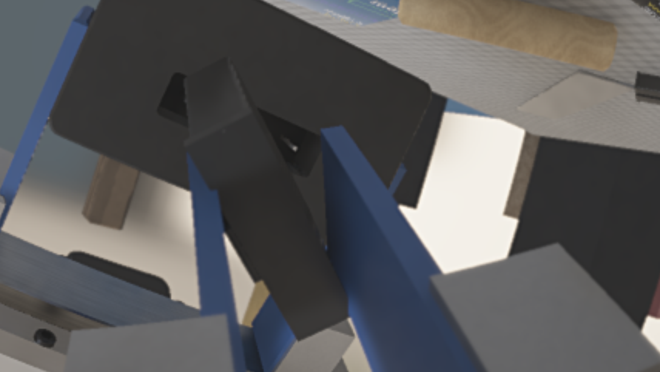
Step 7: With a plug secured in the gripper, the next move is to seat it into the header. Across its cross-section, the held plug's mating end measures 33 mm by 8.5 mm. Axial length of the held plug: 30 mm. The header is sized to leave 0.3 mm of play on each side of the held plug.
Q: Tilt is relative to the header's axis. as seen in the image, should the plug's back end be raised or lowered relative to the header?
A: it should be raised.
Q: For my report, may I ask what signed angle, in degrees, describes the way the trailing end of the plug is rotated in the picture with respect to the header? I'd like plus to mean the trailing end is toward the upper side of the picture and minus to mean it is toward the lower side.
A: -9°
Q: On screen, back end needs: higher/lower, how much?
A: Higher, 9°
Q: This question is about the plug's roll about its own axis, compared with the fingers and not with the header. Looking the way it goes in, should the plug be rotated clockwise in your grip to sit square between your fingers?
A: Yes
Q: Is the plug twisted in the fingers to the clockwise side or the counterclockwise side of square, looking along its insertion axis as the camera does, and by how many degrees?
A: the counterclockwise side, 20 degrees
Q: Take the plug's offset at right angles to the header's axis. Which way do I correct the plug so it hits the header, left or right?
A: right
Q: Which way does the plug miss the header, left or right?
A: left
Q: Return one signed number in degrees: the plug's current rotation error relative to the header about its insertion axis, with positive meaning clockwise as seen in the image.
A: 36
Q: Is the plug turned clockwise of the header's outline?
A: Yes.
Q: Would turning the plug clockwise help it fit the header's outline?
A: No.
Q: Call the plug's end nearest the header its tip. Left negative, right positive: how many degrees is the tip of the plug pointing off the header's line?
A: 4°
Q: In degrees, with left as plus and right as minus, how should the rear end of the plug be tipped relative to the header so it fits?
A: -4°
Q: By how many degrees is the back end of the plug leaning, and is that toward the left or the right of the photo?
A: 4°, toward the left.
